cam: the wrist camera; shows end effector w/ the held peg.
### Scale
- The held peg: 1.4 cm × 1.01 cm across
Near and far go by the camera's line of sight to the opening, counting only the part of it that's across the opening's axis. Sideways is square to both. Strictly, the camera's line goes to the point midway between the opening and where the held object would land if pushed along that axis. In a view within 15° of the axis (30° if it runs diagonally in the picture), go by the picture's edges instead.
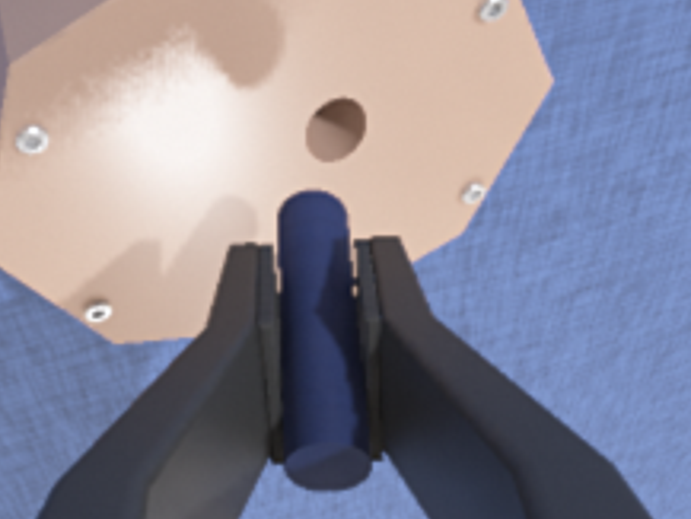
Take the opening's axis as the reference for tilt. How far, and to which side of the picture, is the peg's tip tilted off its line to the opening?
17.0° to the right
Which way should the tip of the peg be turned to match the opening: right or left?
Left
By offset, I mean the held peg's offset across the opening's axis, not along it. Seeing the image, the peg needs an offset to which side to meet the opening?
The right
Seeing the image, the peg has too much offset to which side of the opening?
The left
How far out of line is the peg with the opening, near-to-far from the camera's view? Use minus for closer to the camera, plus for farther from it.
-6 mm
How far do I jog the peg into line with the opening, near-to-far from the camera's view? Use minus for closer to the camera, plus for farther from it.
+6 mm
